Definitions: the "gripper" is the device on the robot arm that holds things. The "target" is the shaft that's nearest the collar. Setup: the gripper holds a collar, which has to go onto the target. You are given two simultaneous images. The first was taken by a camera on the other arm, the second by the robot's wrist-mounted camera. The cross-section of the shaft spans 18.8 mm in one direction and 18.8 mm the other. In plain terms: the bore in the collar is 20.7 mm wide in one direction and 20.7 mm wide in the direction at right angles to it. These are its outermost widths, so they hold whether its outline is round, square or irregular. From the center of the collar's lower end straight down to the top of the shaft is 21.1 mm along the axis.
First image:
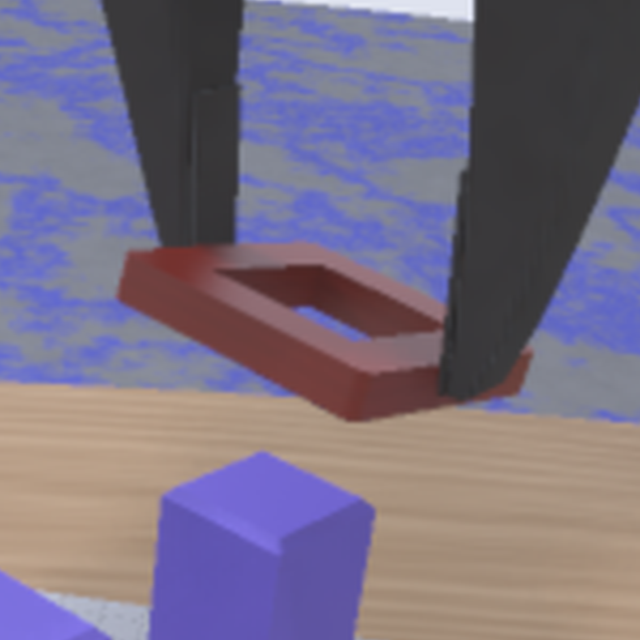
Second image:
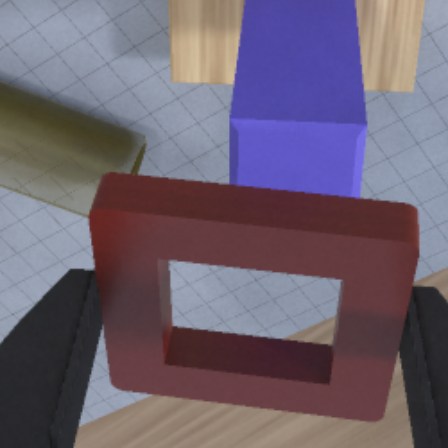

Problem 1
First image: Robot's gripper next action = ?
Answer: Swing the collar's tail end 8.1 degrees to the left and 4.9 degrees toward the viewer, pivoting on its leading end. Move the collar 4 mm to the left and 3 mm away from the viewer. Then guide it straight on.
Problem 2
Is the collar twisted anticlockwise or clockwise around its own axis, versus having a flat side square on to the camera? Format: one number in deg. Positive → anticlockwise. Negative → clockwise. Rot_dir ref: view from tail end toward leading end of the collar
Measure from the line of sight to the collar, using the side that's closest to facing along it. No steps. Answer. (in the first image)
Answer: -33.4
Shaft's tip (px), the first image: (270, 492)
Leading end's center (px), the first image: (322, 345)
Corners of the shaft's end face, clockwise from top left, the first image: (177, 486), (262, 450), (362, 498), (279, 538)
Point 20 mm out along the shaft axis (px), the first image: (290, 341)
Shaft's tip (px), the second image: (295, 182)
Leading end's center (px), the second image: (253, 285)
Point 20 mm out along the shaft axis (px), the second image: (292, 282)
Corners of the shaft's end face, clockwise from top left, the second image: (238, 132), (357, 137), (348, 229), (237, 223)
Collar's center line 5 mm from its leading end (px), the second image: (248, 319)
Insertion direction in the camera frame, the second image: [0.06, -0.53, 0.85]
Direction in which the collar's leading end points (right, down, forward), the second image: [0.13, -0.65, 0.75]
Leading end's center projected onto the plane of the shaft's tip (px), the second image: (261, 179)
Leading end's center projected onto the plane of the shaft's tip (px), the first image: (300, 507)
